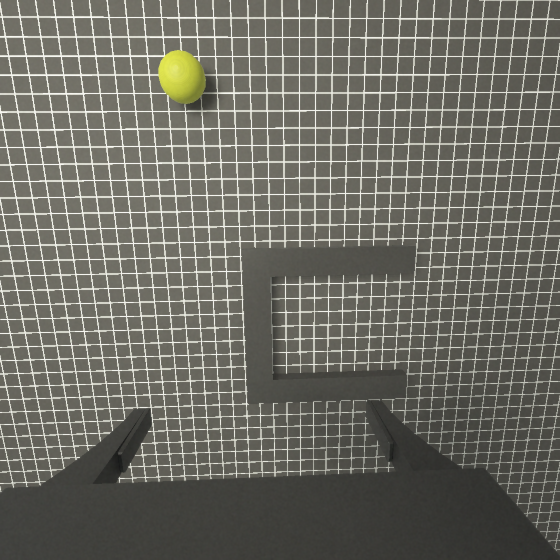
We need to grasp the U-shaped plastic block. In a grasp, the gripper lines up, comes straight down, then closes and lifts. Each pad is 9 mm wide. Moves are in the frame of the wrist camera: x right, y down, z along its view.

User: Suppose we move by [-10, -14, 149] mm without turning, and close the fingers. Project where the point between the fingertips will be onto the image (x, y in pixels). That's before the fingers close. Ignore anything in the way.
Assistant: [258, 330]

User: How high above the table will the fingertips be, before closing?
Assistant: 7 mm

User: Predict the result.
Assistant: It's held firmly, and lifts cleanly.
